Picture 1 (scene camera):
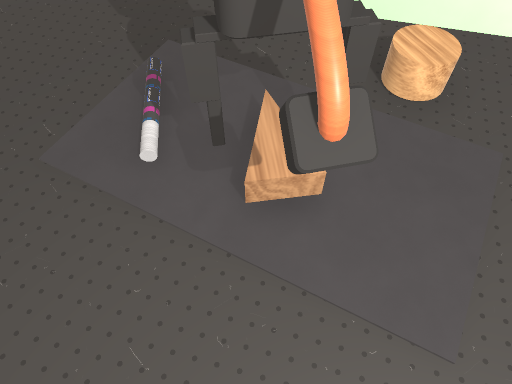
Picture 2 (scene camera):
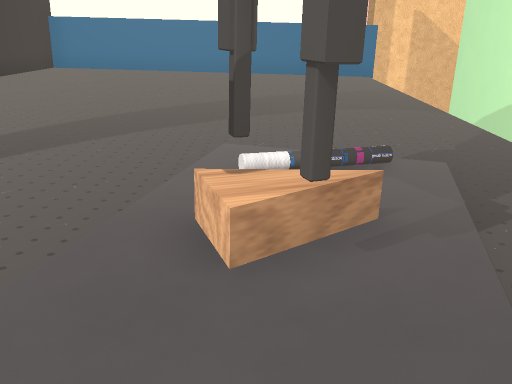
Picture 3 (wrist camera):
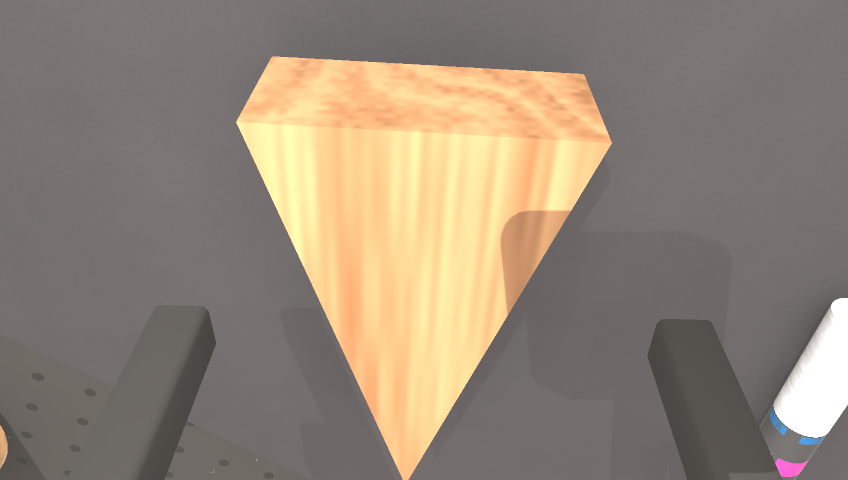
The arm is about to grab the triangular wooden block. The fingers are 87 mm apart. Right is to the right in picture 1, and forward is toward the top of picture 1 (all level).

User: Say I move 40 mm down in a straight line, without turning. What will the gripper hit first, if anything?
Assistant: Nothing
